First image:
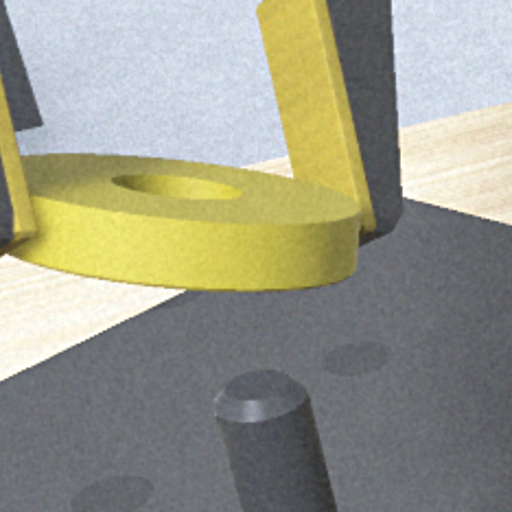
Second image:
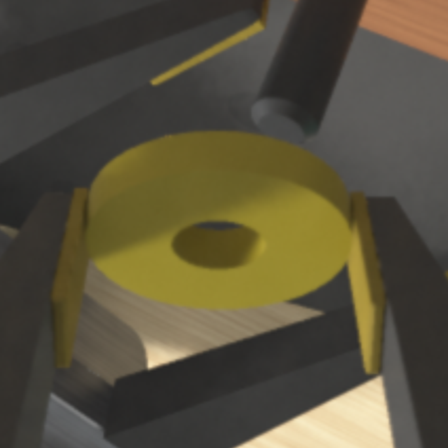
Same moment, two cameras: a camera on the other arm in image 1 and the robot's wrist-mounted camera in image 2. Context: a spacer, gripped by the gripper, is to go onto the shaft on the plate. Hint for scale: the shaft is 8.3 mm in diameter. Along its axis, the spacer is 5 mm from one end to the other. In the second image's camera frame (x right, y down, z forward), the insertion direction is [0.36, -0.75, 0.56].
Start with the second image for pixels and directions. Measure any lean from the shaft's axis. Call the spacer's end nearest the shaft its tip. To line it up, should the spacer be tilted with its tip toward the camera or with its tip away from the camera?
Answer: Tilt it 4.7° with its tip toward the camera.

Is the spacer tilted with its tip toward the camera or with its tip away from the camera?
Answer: It's tilted 4.7° with its tip away from the camera.
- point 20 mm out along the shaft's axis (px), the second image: (224,271)
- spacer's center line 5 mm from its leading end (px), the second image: (218,244)
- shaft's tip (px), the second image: (281,129)
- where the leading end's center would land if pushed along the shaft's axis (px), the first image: (217,394)
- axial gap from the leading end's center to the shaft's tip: 13.2 mm
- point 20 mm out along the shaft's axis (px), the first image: (197,161)
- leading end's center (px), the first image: (176,251)
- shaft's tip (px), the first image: (256,384)
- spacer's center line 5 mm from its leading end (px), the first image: (178,188)
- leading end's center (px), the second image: (218,205)
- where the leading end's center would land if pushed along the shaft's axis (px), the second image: (256,115)

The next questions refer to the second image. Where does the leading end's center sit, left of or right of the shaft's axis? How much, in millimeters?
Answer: left, 3.3 mm

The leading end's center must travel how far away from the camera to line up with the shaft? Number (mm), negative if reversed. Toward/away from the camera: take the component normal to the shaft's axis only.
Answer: 0.9

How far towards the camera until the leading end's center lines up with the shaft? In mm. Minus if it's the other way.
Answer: -0.9
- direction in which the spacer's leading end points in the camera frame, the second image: [0.03, -0.79, 0.62]
